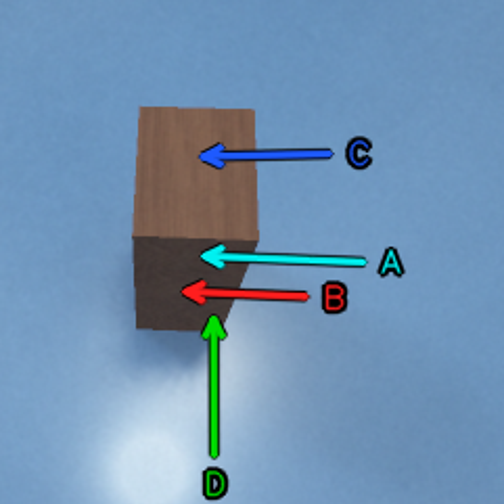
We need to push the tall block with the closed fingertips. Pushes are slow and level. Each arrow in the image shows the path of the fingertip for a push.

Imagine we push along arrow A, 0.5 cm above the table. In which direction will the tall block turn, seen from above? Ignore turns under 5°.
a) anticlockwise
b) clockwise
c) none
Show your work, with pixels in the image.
The push goes from [363, 262] to [204, 256].
In the image, it goes mostly left.
The center of mass is at [186, 236]. Projected to the push's height, it's at [180, 276].
The push's line passes above the center of mass.
Pushing left, above the center of mass, turns it counterclockwise.
Answer: a
